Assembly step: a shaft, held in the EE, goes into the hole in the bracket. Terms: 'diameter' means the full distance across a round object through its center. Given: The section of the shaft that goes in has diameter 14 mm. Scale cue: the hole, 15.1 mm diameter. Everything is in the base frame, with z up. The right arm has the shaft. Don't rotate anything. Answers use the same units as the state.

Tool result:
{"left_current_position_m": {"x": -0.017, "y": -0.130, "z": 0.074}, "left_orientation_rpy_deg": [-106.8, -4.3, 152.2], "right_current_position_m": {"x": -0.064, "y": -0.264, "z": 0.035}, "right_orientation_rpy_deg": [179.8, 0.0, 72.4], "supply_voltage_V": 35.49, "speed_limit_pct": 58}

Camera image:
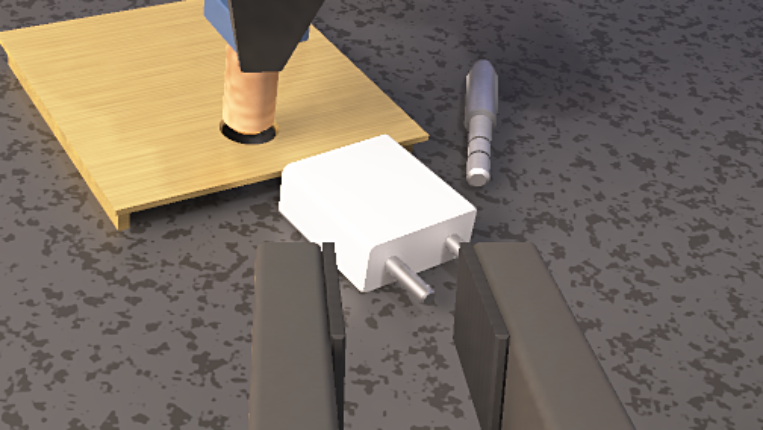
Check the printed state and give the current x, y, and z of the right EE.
{"x": -0.064, "y": -0.264, "z": 0.035}
